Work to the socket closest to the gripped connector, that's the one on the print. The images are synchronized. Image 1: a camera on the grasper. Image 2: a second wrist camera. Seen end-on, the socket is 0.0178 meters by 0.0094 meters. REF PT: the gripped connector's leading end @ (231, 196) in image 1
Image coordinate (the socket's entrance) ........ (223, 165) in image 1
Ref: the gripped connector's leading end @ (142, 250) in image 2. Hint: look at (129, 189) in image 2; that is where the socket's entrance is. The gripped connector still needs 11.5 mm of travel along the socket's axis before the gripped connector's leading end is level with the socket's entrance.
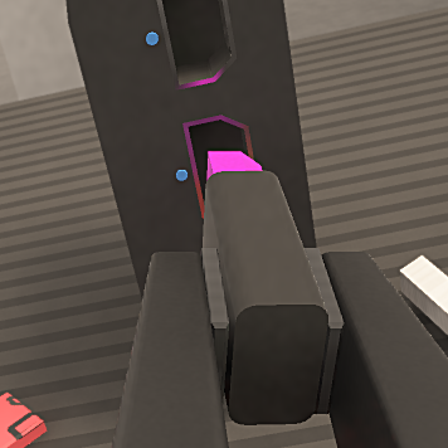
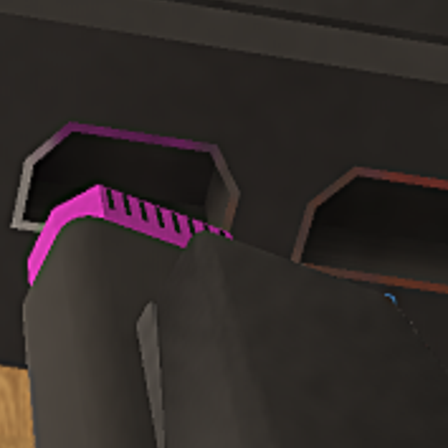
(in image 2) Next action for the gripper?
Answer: Roll the gripped connector 12.7° anticlockwise, as seen from its back end. Then push it straight in.
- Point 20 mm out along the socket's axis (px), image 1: (238, 222)
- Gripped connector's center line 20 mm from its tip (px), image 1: (249, 264)
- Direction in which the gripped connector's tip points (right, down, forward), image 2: [-0.01, -0.51, 0.86]
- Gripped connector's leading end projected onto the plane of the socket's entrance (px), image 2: (130, 189)
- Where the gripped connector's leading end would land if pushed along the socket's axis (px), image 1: (223, 166)
